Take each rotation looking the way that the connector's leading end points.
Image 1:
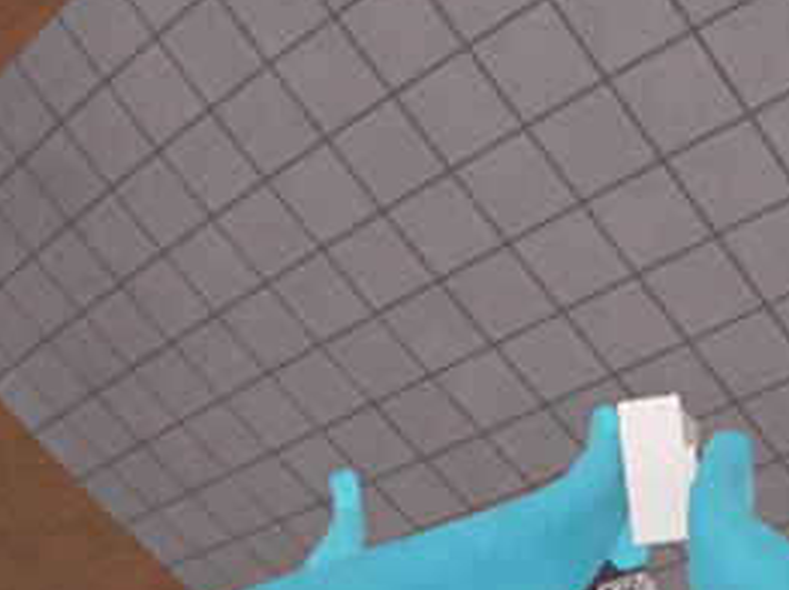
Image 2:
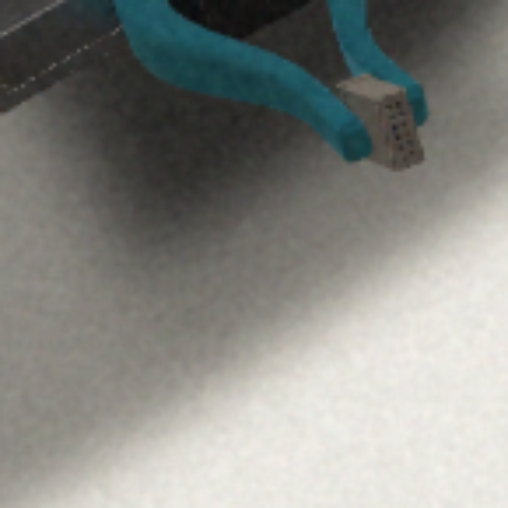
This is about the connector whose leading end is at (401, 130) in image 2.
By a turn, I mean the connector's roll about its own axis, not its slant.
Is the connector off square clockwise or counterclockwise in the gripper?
counterclockwise

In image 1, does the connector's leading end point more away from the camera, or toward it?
away
